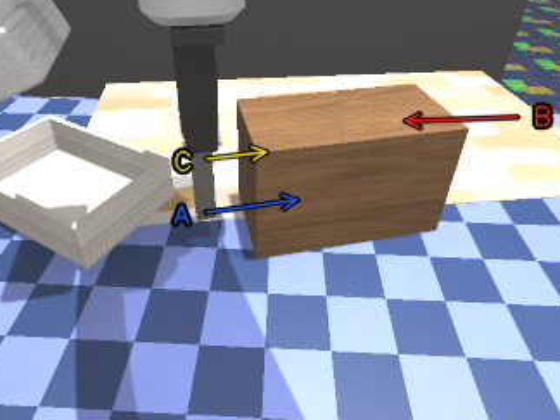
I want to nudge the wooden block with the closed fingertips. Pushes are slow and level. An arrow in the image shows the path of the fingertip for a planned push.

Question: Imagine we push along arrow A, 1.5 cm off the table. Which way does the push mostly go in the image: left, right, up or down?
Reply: right

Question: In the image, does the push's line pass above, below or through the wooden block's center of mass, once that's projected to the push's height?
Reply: Through it

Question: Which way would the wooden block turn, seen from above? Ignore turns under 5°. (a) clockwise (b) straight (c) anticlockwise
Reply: b
